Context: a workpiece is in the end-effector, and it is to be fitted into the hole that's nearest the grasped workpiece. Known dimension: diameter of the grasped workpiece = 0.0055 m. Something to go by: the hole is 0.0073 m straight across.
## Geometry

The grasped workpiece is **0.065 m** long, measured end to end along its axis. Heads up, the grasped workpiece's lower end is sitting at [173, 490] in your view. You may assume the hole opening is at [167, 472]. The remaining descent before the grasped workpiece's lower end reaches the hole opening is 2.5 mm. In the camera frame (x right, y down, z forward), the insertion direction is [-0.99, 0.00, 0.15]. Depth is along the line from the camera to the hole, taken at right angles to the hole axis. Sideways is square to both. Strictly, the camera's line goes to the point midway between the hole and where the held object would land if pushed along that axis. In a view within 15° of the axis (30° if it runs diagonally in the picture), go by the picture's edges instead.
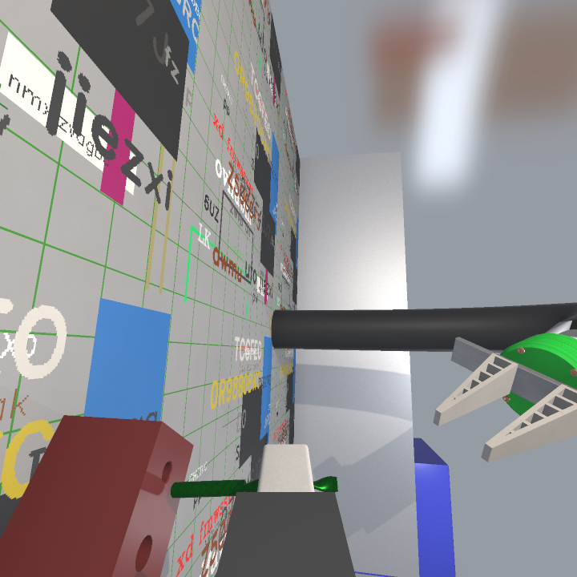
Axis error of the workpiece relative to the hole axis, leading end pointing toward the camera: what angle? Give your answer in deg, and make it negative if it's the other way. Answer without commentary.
0.2

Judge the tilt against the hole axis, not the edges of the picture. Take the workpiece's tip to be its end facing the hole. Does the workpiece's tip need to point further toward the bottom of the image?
No

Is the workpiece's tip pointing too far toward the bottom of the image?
Yes

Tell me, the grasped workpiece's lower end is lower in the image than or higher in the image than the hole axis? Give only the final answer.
lower

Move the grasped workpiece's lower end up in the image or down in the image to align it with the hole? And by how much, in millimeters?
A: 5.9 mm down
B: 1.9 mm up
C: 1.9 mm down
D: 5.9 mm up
D

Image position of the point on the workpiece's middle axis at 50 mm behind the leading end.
[297, 485]

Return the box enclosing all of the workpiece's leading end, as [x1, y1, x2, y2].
[170, 483, 175, 496]

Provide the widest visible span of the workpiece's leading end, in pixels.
13 px

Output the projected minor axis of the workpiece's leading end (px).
5 px

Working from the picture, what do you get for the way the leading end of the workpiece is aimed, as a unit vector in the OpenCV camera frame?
[-0.99, 0.09, 0.09]

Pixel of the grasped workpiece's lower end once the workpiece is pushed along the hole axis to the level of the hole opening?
[167, 489]

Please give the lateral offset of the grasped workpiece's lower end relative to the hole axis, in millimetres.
6.9 mm
